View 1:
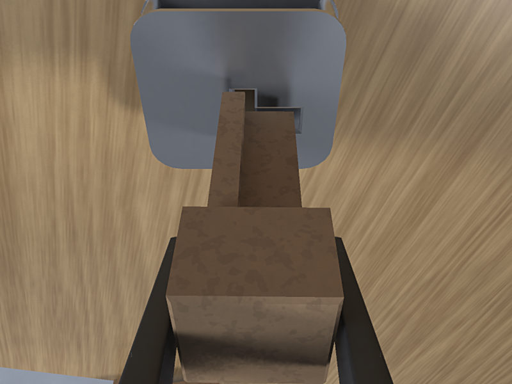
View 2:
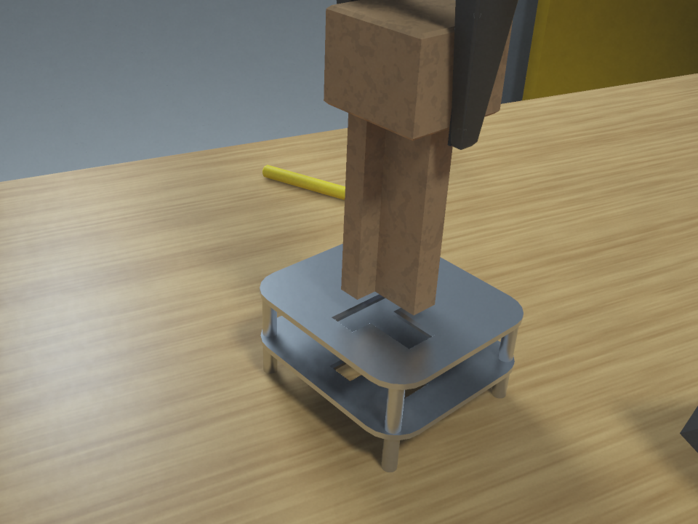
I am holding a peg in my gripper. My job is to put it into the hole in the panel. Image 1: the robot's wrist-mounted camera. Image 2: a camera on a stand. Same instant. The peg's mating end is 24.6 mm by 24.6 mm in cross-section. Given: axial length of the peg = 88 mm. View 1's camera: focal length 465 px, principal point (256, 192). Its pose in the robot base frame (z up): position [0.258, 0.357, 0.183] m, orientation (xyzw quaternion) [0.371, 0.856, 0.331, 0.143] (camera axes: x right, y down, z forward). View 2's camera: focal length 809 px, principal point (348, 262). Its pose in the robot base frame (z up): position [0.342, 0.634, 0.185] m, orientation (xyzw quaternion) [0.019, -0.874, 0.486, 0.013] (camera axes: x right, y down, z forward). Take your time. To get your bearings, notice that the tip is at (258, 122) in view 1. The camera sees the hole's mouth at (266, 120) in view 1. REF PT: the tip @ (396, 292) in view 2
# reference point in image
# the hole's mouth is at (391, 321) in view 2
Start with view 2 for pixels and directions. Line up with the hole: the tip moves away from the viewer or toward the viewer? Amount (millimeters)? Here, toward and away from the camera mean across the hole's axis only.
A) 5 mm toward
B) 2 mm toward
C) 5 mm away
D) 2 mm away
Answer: A
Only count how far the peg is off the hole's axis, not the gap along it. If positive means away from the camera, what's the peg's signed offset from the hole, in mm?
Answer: +5 mm
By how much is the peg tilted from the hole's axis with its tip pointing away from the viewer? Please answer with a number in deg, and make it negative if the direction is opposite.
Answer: -1
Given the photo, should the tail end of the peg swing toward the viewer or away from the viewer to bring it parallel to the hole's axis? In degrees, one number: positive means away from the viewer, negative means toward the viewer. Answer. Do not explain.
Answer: -1
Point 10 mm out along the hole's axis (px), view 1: (266, 136)
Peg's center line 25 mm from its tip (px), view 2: (401, 222)
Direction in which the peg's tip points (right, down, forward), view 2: [-0.04, 0.86, 0.51]
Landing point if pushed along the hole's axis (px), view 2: (394, 312)
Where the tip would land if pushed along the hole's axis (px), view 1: (258, 111)
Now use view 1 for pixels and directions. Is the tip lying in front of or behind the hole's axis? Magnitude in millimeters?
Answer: In front, 4 mm
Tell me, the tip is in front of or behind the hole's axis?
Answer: In front
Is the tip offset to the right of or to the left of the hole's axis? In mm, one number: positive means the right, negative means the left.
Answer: -3
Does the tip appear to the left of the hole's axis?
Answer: Yes
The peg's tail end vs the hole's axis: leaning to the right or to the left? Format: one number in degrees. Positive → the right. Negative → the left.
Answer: -1
